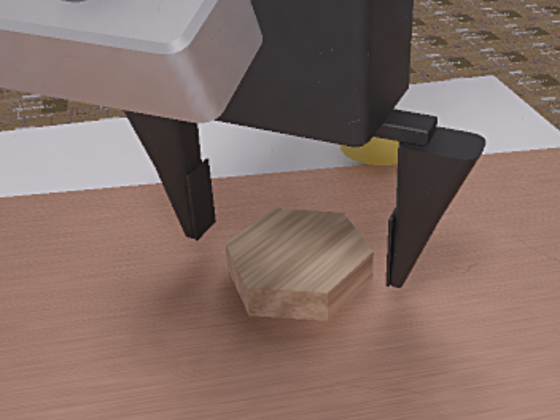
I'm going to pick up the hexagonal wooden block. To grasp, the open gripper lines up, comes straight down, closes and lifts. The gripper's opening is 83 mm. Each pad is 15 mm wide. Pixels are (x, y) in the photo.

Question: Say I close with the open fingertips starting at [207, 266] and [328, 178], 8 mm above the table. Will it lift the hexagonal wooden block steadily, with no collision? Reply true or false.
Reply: false
